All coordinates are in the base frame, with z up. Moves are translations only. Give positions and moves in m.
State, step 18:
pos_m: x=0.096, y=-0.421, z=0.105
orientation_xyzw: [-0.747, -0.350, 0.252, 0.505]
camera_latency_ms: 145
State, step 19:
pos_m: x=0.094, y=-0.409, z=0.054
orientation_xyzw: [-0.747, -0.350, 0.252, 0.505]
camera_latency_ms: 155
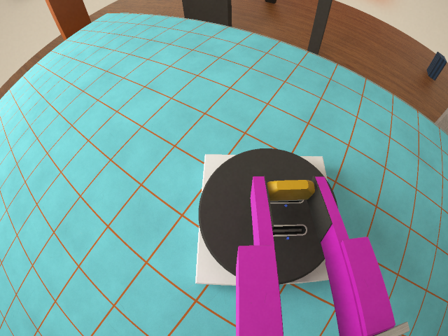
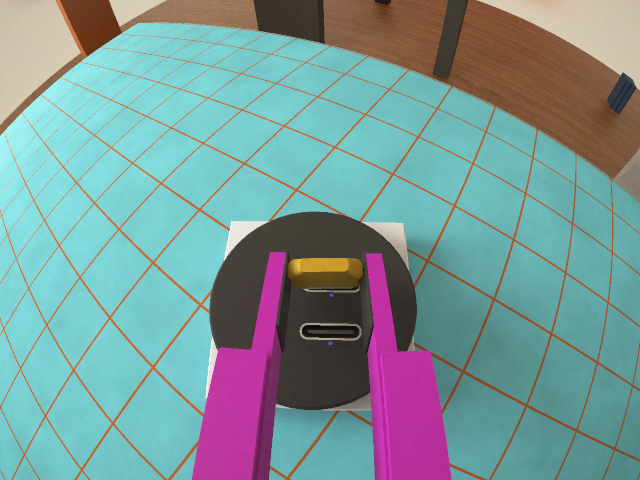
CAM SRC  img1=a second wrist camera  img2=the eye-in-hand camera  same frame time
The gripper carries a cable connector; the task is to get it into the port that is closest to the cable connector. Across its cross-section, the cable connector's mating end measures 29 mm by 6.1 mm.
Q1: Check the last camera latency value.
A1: 155 ms
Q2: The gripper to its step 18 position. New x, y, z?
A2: x=0.096, y=-0.421, z=0.105
